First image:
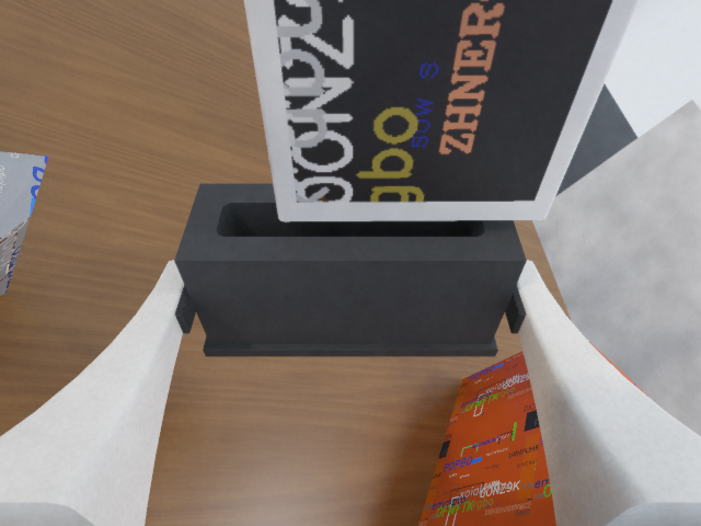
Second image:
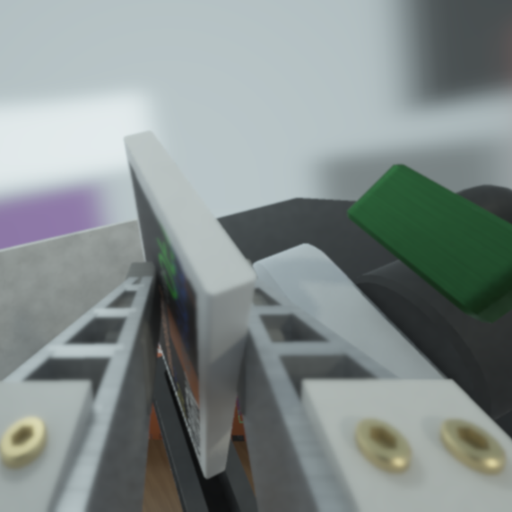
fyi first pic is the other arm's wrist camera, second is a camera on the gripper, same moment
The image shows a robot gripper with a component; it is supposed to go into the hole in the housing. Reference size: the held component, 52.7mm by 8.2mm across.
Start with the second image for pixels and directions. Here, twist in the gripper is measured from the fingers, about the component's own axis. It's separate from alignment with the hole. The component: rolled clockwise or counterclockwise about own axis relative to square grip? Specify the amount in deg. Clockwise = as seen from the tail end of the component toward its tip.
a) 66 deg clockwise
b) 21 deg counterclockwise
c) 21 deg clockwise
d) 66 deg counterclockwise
b
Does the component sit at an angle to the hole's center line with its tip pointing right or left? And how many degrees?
0 deg
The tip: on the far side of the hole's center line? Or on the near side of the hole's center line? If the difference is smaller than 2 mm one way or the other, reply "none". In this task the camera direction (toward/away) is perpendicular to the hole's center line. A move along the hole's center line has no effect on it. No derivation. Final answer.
far side
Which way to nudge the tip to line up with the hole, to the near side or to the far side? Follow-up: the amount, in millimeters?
12 mm to the near side
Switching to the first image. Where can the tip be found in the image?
(411, 207)
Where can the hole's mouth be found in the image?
(350, 219)
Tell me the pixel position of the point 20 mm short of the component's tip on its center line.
(422, 118)
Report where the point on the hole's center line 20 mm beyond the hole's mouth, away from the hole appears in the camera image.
(350, 136)
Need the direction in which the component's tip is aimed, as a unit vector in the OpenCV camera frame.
[0.00, 0.66, 0.75]
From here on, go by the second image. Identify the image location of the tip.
(187, 396)
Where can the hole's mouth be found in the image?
(197, 434)
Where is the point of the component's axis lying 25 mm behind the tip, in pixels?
(185, 370)
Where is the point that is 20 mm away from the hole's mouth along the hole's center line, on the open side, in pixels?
(196, 416)
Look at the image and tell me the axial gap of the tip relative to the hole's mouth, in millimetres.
4
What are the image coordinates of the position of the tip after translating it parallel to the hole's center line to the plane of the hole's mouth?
(187, 400)
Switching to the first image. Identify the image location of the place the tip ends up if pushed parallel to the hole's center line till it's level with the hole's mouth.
(409, 221)
